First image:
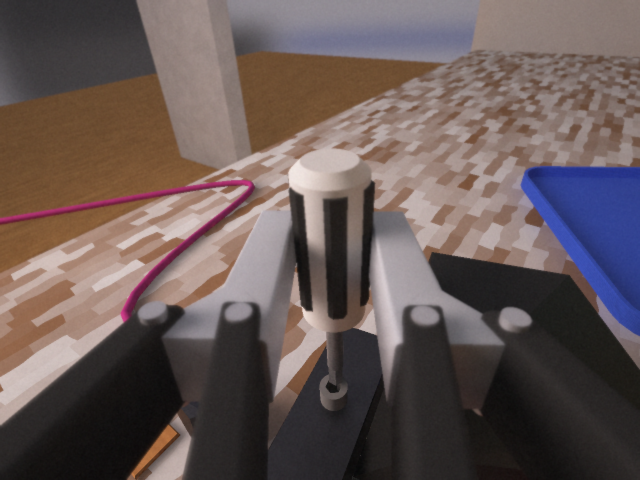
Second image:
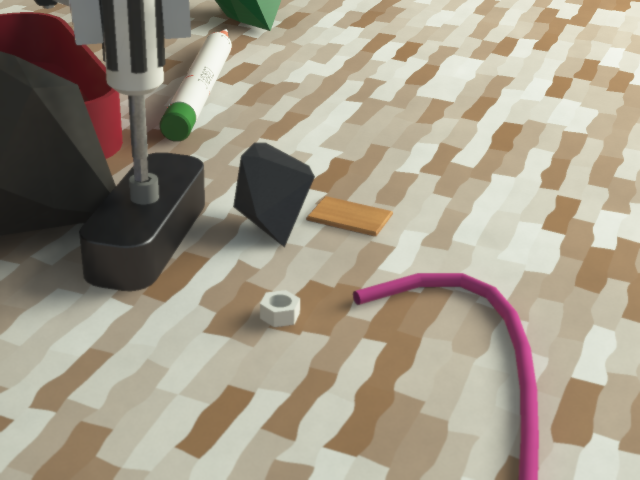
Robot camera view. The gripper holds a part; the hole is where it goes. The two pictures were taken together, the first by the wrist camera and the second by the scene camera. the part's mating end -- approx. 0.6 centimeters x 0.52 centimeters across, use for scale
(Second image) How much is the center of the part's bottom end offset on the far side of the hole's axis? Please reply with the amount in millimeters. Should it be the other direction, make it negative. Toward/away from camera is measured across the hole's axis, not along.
-2
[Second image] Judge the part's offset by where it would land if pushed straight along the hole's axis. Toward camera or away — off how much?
2 mm toward the camera.
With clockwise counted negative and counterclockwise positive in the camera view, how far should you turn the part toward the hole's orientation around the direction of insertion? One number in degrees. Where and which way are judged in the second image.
-23.8°
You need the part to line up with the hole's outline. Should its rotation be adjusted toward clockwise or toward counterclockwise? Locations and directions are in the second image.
It should be adjusted toward clockwise.
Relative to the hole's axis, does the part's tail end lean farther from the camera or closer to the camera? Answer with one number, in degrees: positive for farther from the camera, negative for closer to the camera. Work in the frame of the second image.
0.3
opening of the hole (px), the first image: [333, 386]
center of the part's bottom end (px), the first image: [335, 379]
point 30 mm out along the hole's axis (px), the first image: [331, 336]
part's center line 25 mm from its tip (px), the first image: [334, 338]
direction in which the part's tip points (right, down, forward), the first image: [0.04, 0.81, 0.58]
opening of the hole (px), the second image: [143, 179]
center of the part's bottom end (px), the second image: [141, 179]
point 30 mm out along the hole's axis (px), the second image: [139, 107]
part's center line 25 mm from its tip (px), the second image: [137, 119]
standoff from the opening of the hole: 1 mm
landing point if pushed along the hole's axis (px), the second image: [141, 181]
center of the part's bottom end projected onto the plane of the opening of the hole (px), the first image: [335, 380]
